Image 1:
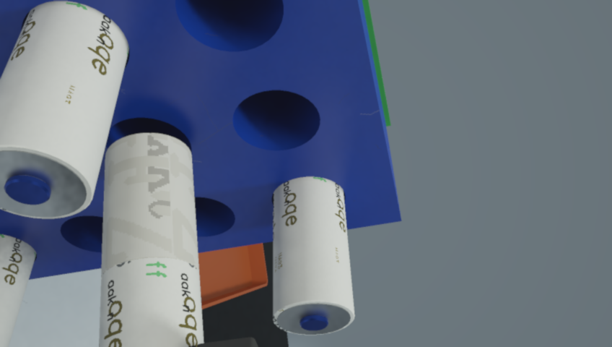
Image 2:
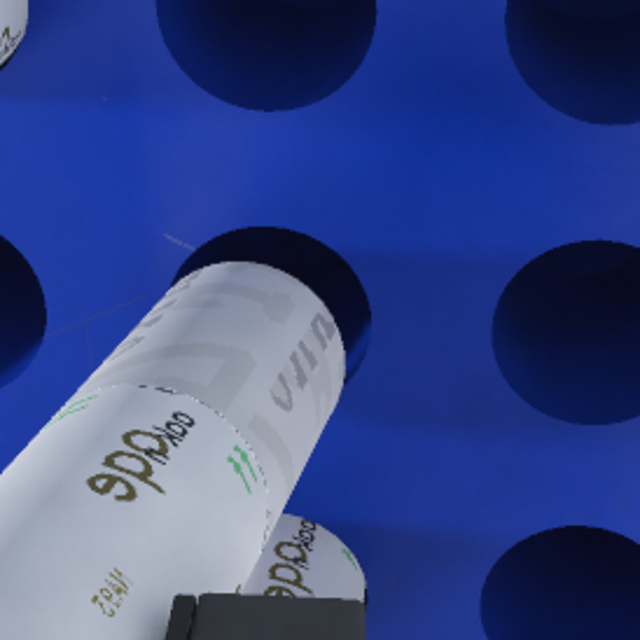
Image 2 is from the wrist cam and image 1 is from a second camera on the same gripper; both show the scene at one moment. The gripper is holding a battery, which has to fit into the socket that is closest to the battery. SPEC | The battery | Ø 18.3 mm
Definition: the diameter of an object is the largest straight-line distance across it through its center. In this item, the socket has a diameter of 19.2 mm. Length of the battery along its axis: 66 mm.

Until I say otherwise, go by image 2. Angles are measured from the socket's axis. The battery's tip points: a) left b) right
b
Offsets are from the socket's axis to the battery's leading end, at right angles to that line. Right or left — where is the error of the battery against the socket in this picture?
Left
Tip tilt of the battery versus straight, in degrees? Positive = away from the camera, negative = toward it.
+5°
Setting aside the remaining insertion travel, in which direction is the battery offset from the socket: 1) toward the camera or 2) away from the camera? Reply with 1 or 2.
2
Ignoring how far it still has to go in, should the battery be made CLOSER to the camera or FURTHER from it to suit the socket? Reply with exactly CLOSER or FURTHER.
CLOSER
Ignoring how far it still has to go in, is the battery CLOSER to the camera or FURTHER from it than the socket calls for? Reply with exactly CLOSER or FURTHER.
FURTHER
